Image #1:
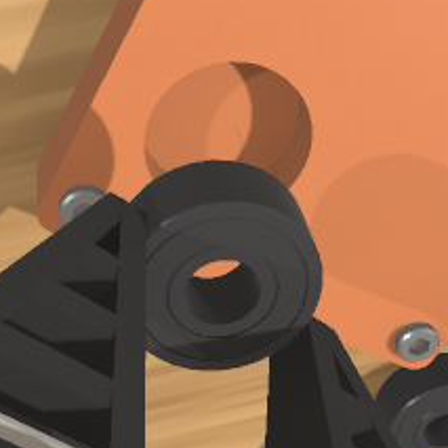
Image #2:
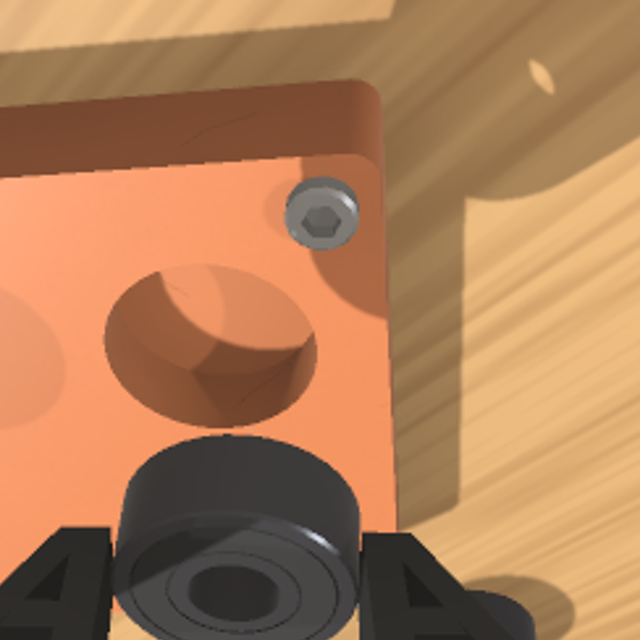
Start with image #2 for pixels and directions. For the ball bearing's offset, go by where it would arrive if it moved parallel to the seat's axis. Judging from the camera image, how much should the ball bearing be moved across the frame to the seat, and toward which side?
5 mm toward the left
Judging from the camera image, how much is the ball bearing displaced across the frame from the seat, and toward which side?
5 mm toward the right
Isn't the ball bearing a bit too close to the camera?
Yes
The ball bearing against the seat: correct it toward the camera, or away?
away
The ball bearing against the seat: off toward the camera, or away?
toward the camera
